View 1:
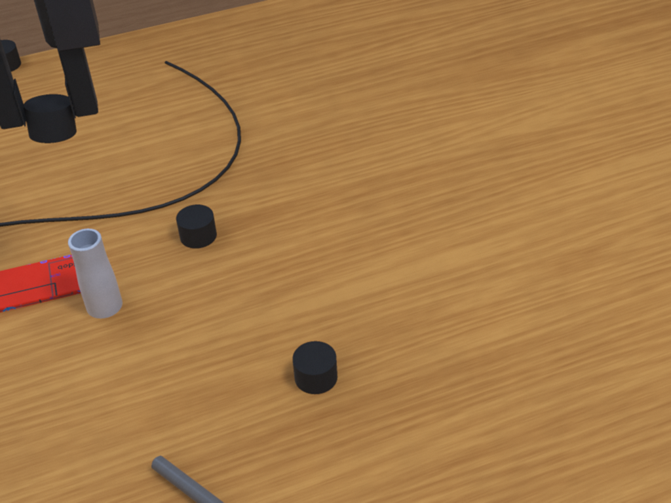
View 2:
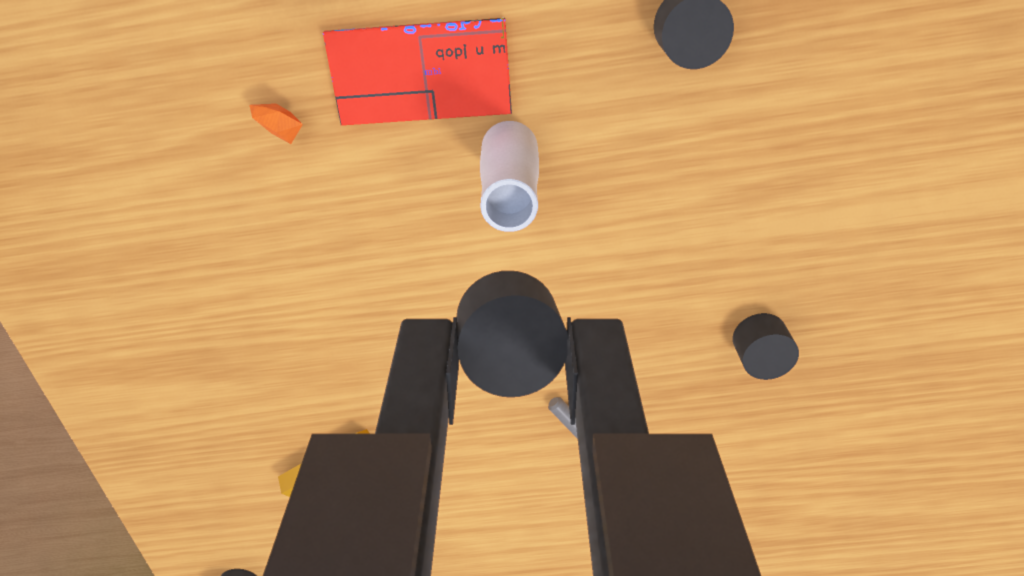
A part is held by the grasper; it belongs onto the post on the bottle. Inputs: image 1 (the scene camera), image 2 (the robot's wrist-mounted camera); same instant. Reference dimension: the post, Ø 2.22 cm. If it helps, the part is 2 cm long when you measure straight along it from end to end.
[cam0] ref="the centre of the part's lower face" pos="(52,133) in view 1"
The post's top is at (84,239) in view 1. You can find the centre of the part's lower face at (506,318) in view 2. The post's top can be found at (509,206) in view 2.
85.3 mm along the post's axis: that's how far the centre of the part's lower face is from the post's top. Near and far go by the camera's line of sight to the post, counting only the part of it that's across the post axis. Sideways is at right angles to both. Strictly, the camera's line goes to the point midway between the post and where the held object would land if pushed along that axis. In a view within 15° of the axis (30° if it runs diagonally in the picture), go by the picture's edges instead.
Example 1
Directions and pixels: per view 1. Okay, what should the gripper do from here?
Tilt the part's tail end 7 degrees to the left and 10 degrees nearer to the camera, pivoting on its leading end. Shift the part 4 mm nearer to the camera. Then guide it straight on.
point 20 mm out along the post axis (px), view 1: (77,217)
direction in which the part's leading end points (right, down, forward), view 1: [0.00, 0.85, 0.52]
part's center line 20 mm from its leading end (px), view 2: (513,347)
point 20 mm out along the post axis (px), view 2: (509,229)
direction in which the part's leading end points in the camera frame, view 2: [-0.09, -0.34, 0.94]
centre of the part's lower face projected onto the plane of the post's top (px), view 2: (508,196)
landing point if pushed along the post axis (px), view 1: (83,235)

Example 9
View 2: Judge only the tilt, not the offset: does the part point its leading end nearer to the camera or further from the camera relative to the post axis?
further
